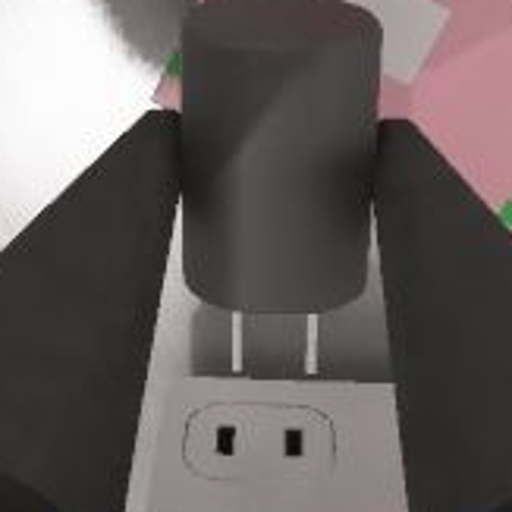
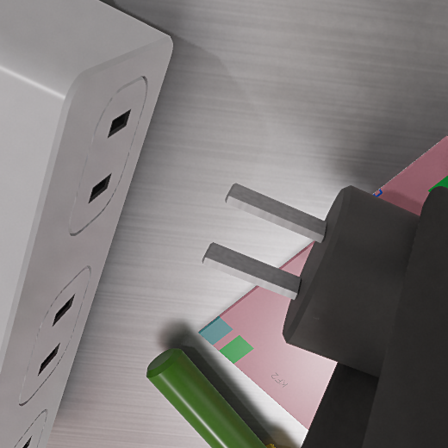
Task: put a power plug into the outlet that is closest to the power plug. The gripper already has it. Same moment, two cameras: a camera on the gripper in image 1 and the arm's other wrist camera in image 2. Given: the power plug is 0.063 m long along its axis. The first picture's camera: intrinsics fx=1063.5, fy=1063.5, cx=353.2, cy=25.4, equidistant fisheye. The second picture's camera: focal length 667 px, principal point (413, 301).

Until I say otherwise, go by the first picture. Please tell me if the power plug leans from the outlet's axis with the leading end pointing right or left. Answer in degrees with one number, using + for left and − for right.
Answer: -1

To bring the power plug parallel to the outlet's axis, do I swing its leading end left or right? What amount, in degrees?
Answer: 1° left

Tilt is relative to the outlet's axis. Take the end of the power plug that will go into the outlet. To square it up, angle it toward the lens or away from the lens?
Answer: Away from the lens

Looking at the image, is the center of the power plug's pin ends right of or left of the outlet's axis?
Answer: right

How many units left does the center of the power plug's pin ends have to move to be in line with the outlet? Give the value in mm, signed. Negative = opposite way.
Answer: 2.2

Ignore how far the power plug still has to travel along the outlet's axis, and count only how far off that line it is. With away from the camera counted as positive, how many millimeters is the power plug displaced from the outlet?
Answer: -2.0 mm

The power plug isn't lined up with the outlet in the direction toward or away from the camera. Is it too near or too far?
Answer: Too near
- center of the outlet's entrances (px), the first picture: (259, 441)
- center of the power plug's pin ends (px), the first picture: (273, 363)
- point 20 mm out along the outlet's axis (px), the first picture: (261, 358)
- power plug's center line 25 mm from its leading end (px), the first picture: (276, 239)
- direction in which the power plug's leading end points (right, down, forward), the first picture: [-0.05, 0.95, 0.29]
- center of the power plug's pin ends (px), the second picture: (217, 222)
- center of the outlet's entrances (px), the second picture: (109, 156)
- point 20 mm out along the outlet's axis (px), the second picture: (221, 206)
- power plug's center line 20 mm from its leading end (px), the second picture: (322, 265)
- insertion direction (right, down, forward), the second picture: [-0.89, -0.40, -0.22]
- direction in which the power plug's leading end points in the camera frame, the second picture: [-0.89, -0.37, -0.25]
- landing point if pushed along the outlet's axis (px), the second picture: (101, 171)
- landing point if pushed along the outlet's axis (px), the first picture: (271, 449)

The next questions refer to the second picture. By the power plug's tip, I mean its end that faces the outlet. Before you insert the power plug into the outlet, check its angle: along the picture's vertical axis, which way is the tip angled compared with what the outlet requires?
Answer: Down

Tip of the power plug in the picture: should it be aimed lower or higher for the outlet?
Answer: higher

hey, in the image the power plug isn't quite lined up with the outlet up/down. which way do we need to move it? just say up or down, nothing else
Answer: up

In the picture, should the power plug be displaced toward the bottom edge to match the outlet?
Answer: No
